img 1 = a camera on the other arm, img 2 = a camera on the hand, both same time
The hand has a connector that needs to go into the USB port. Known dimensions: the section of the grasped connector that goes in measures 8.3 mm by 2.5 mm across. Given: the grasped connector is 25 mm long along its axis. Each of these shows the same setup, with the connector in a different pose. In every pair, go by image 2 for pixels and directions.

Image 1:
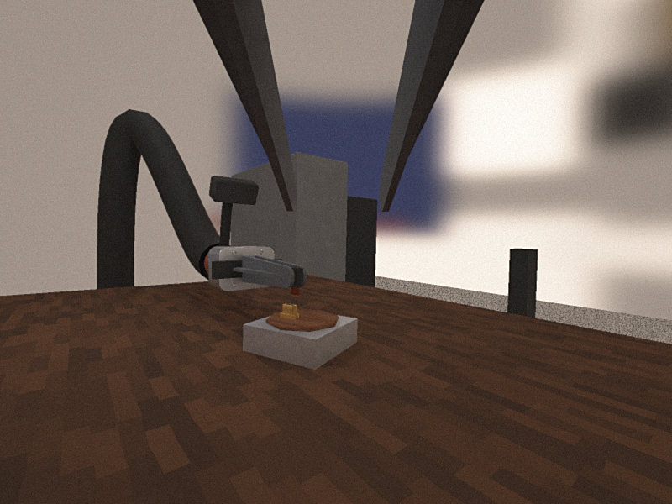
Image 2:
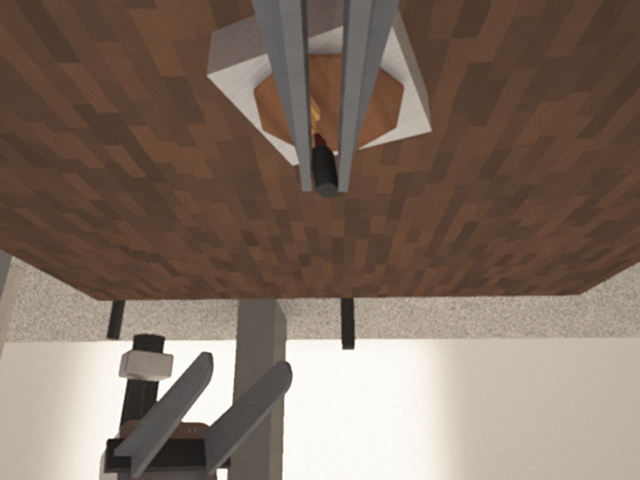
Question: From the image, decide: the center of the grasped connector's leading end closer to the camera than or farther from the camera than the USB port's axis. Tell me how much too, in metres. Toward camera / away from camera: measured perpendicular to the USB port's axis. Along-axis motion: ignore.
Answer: 0.004 m closer
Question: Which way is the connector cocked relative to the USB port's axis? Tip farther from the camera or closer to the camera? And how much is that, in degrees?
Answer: 3° farther
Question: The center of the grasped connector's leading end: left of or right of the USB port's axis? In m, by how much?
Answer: 0.007 m right
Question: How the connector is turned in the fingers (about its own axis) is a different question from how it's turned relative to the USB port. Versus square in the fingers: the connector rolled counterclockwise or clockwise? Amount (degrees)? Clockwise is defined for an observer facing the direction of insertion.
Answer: 27° counterclockwise

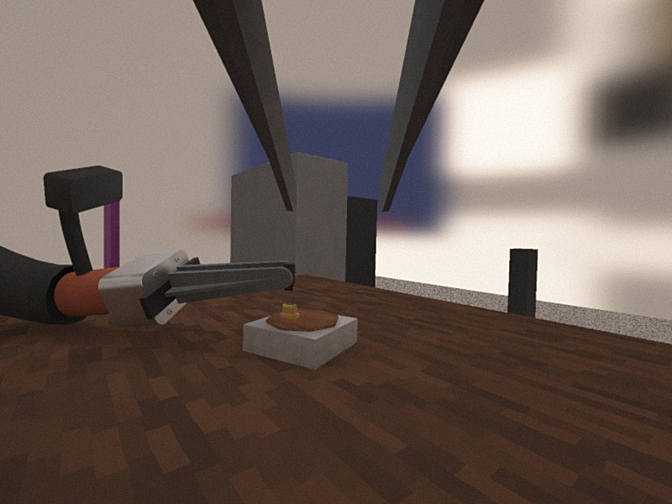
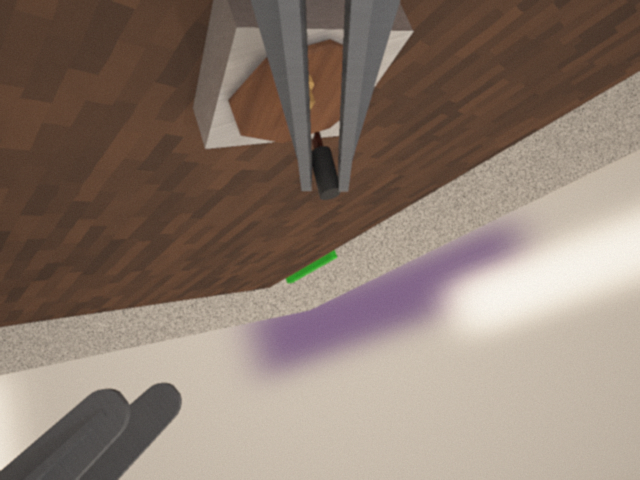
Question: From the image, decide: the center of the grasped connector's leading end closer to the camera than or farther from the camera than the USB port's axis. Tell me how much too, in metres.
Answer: 0.001 m closer
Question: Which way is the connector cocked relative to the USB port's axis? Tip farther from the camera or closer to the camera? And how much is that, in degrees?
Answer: 0°
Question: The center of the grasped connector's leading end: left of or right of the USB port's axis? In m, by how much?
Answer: 0.001 m right
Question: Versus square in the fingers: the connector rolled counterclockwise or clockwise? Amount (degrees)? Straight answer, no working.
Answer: 9° clockwise

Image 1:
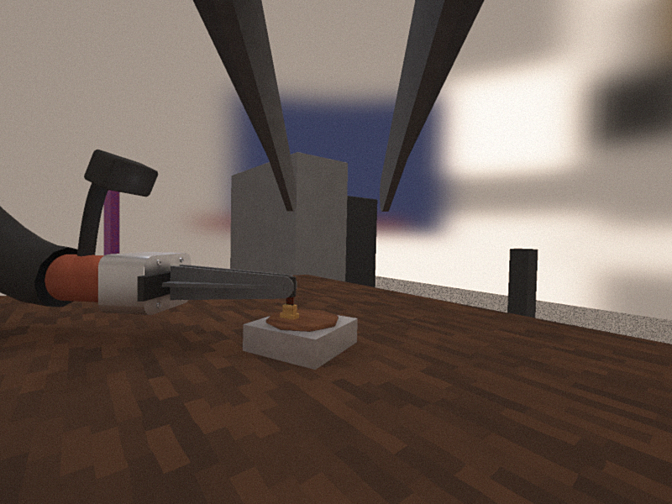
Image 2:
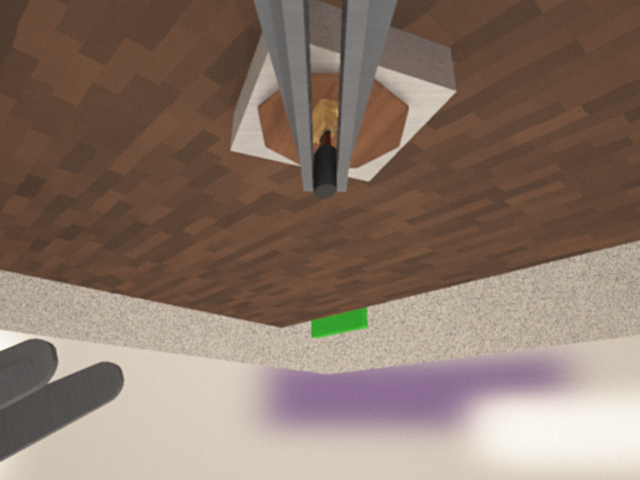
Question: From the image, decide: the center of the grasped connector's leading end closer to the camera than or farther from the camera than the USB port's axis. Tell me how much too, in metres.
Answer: 0.000 m
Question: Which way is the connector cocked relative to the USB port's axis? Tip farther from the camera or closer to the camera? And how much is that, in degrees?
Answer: 0°
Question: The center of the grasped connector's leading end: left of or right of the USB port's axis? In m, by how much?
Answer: 0.000 m
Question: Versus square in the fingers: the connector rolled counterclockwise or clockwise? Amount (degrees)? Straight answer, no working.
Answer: 22° clockwise
